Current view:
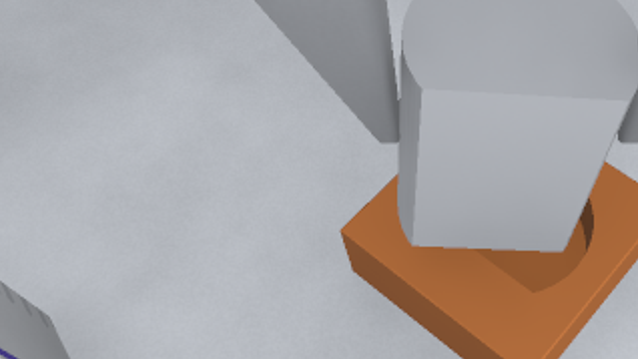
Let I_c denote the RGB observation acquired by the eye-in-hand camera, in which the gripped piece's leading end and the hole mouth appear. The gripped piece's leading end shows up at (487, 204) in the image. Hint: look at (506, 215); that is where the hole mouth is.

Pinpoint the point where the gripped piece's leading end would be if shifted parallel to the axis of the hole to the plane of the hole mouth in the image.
(486, 216)
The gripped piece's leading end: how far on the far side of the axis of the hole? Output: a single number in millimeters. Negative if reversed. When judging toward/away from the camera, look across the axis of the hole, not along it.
-0.6
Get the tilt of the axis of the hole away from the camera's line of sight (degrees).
29.2°
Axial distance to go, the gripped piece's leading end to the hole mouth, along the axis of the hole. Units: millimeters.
5.4 mm
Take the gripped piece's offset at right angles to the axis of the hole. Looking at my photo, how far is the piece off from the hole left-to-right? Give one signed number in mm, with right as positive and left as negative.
-4.4 mm
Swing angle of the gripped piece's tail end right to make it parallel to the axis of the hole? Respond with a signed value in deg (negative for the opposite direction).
-5.0
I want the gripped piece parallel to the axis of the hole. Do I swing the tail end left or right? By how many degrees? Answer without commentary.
Left, 5.0°
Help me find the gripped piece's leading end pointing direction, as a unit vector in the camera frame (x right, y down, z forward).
[-0.09, 0.49, 0.87]
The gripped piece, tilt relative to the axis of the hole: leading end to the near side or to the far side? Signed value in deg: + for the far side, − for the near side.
-2.4
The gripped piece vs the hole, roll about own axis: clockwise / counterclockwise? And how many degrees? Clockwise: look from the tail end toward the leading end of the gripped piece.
Counterclockwise, 39.7°
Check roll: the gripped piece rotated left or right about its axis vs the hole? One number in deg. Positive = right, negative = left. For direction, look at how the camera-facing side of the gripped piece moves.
39.7
